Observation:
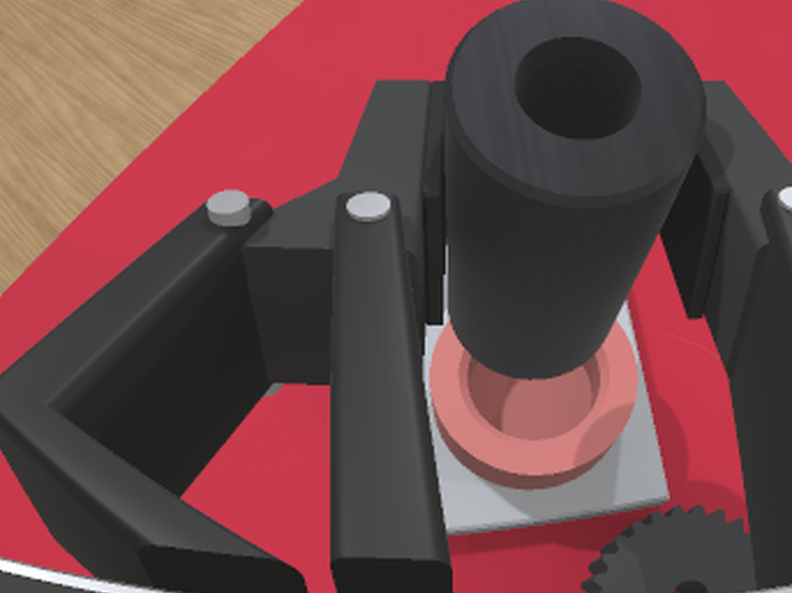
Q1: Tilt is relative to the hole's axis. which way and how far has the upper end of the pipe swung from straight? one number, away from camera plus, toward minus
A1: -2°
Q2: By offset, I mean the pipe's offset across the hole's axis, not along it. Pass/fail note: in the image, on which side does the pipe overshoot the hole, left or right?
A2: Left
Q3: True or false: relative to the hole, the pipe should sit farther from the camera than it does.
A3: True
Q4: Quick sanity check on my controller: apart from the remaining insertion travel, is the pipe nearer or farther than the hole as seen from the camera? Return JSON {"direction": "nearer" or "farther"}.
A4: {"direction": "nearer"}
